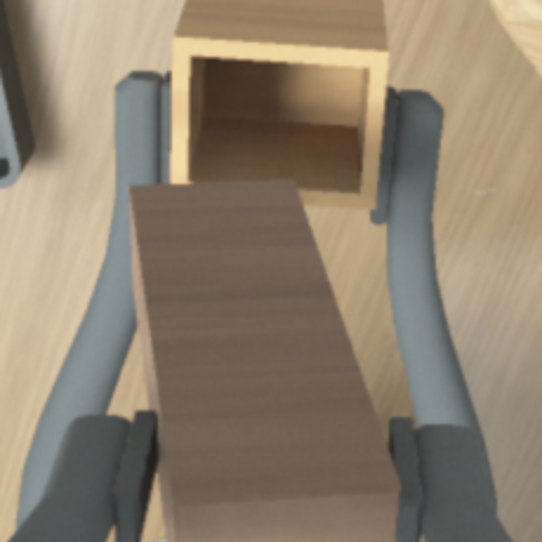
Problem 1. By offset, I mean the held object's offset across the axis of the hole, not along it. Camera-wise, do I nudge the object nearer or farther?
nearer
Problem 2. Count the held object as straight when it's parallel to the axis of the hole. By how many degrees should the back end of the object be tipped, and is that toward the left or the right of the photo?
10.1°, toward the left.
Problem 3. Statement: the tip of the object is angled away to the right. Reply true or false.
false
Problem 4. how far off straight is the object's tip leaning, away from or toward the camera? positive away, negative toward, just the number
-2.9°
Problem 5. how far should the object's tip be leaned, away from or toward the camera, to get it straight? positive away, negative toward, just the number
+2.9°
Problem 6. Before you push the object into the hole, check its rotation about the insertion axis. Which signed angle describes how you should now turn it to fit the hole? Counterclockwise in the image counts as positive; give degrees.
-2.0°
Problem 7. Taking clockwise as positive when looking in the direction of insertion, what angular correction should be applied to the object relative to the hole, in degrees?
2.0°
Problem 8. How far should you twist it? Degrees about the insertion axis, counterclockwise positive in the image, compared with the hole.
-2.0
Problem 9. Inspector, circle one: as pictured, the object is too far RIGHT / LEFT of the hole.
Left
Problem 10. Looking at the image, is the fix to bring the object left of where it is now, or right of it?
The fix is to bring it right.
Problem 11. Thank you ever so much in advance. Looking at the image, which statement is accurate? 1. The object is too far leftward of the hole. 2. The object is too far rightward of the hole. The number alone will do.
1
